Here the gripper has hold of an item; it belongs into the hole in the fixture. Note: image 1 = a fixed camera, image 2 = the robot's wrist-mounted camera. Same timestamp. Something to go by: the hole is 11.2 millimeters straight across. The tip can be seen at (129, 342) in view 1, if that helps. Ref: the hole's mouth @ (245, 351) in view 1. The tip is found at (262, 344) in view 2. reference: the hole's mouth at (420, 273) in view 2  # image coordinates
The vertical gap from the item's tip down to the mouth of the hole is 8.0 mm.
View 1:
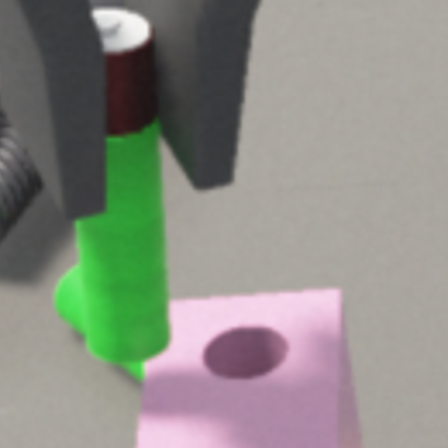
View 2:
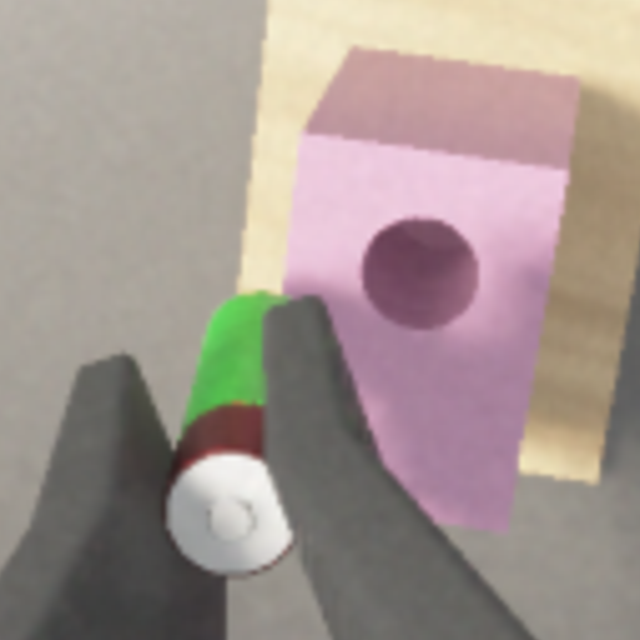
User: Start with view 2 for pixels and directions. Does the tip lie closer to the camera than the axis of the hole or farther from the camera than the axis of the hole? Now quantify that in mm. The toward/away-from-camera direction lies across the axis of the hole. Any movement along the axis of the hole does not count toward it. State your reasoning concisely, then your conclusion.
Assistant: View 2: tip at (262, 344), hole at (420, 273)
View 1: tip at (129, 342), hole at (245, 351)
Let g be the gap along the axis, d the offset away from view 2's camera, and s the offset to the right in view 2
s ≈ -11.1 mm
In view 2 it looks 10.5 mm out along the axis: 0.31 g + 0.95 d + 0.08 s = 10.5
In view 1 it looks 3.5 mm out along the axis: 0.79 g - 0.57 d - 0.23 s = 3.5
Solving: g = 8.0 mm, d = 9.4 mm
Answer: Farther, 9.4 mm
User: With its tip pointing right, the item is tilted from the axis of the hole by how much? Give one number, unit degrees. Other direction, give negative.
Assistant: -5
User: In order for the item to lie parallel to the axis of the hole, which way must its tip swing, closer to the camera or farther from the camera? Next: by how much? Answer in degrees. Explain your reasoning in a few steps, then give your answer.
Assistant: If it were straight, the item would be seen about 21° from end-on
It's seen about 17° from end-on
Its rear end leans 21 - 17 = 4° closer to the camera, so its tip points farther from the camera
Answer: Closer, 4°
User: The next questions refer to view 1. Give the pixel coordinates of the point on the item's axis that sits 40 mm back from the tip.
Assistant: (109, 61)
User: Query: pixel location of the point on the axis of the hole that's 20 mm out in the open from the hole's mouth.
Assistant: (223, 227)
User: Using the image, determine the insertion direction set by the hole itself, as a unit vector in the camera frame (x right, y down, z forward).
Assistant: [0.01, 0.75, 0.66]
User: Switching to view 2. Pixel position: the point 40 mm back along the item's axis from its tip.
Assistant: (234, 496)
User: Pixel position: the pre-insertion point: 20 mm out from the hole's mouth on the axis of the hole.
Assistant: (397, 343)
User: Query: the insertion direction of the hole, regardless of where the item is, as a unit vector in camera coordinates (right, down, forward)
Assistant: [0.16, -0.41, 0.90]
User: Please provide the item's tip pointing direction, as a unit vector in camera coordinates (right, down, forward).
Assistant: [0.05, -0.37, 0.93]
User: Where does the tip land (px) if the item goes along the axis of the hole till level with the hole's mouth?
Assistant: (275, 316)
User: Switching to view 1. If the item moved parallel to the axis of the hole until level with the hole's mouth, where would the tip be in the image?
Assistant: (140, 391)
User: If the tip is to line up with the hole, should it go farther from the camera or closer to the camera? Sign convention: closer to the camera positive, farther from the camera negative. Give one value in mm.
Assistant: -4.1
